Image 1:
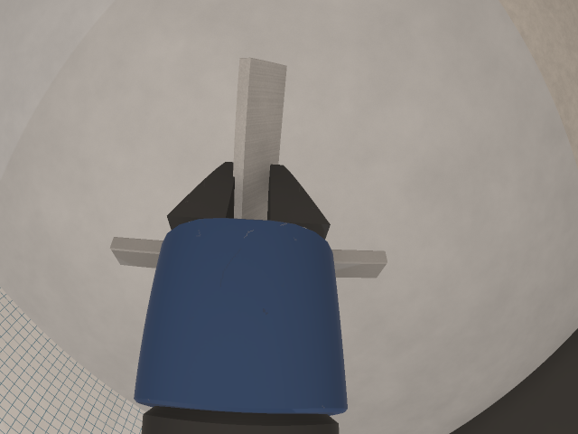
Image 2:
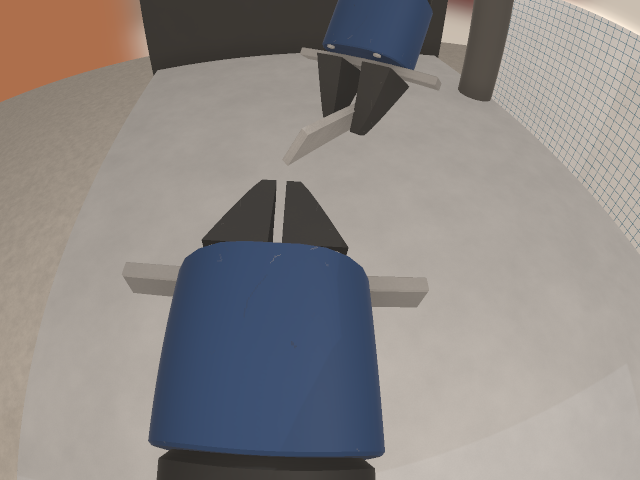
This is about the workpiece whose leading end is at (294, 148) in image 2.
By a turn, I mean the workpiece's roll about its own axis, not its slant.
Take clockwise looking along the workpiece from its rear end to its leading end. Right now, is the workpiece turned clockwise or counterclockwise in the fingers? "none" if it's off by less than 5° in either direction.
Counterclockwise
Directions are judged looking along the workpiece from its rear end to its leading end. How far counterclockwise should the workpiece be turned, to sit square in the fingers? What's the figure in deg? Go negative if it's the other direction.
-31
